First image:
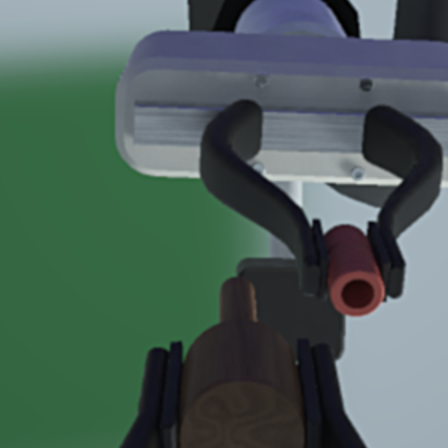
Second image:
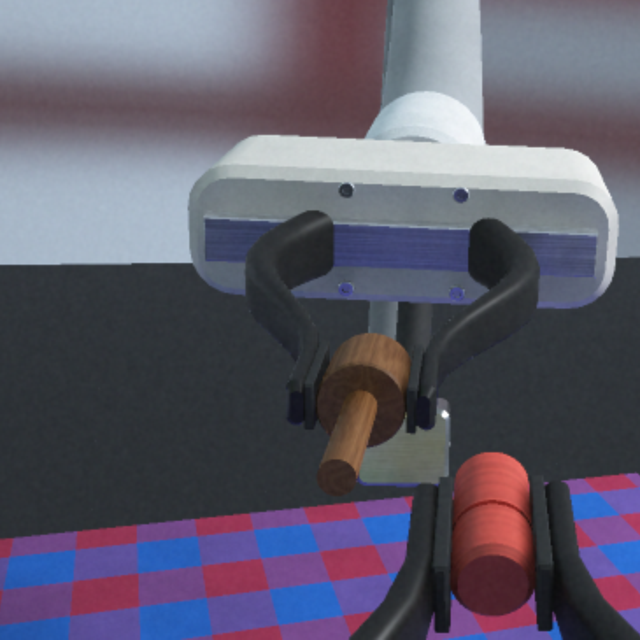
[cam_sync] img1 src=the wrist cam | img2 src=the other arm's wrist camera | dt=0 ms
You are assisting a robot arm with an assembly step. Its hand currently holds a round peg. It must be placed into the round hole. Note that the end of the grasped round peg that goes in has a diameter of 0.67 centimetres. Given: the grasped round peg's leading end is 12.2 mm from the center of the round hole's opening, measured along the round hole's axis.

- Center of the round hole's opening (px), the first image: (357, 294)
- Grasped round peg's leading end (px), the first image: (236, 292)
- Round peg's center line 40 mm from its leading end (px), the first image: (240, 400)
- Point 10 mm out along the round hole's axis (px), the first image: (364, 318)
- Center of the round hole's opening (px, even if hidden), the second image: (491, 483)
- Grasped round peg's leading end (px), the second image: (336, 477)
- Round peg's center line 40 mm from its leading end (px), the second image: (366, 389)
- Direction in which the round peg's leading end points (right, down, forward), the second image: [0.01, 0.20, -0.98]
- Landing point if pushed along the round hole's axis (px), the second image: (325, 520)
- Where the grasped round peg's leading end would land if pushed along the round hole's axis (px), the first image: (236, 263)

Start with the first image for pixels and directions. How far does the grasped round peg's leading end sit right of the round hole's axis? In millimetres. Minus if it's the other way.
-24.2

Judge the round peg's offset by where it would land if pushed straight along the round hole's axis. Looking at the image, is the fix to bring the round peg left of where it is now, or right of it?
The fix is to bring it right.

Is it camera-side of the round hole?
Yes.

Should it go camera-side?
No.

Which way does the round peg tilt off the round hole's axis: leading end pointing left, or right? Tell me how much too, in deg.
Left, 1 degree

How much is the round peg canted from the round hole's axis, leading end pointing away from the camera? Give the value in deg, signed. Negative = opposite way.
5

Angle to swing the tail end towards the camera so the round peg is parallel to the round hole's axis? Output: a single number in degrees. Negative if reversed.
-5

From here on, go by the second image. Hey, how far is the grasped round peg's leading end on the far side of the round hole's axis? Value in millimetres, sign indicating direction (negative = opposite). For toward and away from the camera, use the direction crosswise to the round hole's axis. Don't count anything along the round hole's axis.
9.9

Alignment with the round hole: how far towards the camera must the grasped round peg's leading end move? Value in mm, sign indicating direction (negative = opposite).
9.9
